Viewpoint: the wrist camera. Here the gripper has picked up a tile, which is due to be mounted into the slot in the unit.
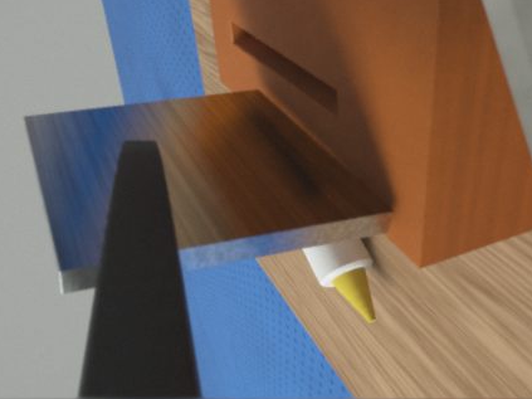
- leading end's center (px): (312, 148)
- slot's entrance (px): (274, 62)
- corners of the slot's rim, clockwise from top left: (229, 21), (336, 91), (336, 118), (232, 41)
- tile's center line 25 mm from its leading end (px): (209, 163)
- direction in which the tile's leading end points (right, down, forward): [0.96, -0.14, 0.22]
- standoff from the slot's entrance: 2.2 mm
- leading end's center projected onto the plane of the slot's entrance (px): (321, 145)

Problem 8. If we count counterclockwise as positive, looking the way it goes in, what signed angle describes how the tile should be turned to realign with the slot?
3.3°

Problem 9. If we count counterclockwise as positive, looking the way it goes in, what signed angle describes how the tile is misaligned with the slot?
-3.3°

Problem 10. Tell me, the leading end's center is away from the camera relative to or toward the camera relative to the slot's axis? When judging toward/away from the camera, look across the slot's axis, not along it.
toward

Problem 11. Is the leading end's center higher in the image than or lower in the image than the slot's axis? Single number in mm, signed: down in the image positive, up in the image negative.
22.3

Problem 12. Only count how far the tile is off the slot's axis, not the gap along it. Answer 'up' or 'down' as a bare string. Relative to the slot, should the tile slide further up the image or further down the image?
up

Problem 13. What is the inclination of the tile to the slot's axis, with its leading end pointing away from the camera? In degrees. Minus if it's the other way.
7.2

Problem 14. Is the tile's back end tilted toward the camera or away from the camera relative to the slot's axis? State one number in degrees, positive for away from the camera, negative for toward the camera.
-7.2

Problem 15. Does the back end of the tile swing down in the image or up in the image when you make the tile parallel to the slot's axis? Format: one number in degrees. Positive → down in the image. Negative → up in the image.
9.0

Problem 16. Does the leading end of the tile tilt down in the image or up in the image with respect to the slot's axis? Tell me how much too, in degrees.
9.0 degrees down
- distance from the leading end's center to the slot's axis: 26.0 mm
